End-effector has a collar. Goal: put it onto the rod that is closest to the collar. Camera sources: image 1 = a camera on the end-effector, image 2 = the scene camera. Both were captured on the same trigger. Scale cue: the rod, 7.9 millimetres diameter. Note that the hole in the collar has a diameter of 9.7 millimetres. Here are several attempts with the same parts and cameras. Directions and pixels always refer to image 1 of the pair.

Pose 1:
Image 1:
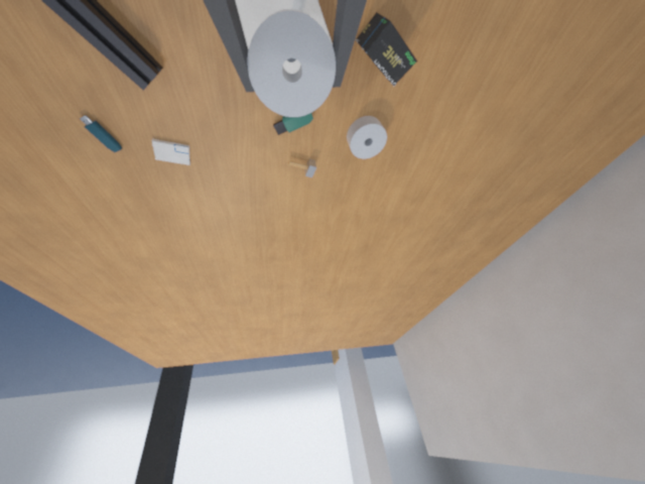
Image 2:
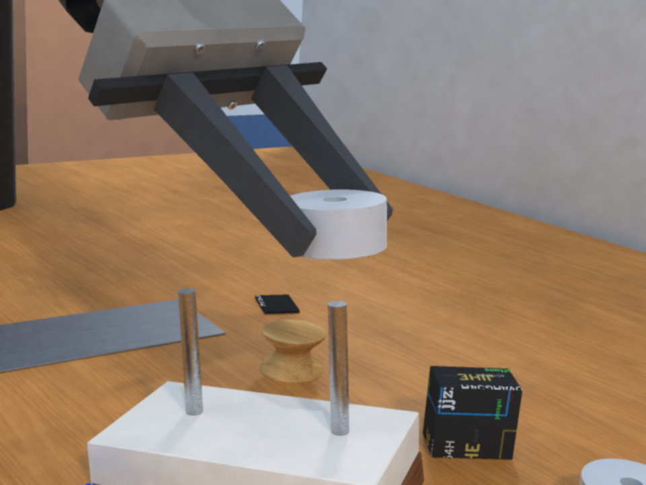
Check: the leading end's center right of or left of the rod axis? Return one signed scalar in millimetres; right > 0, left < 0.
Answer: 0.0
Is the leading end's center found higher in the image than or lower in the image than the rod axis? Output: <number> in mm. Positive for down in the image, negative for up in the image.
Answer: 0.0
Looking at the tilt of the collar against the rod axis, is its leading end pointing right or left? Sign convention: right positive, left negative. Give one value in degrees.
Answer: 0

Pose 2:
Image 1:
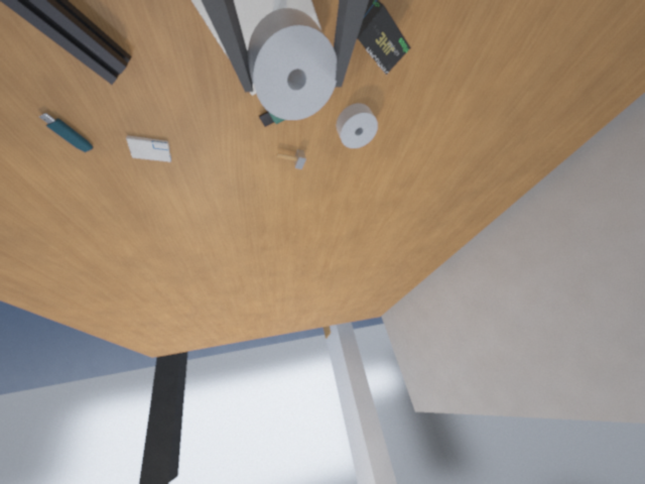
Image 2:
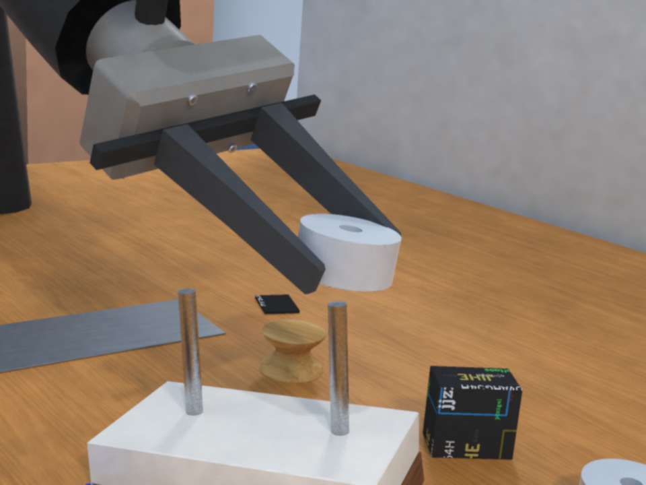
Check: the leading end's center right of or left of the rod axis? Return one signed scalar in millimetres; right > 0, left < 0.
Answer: 2.3
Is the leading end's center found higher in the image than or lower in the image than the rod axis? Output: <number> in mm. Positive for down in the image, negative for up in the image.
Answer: 1.0
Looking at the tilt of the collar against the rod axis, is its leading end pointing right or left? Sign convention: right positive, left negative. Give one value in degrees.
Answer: -7
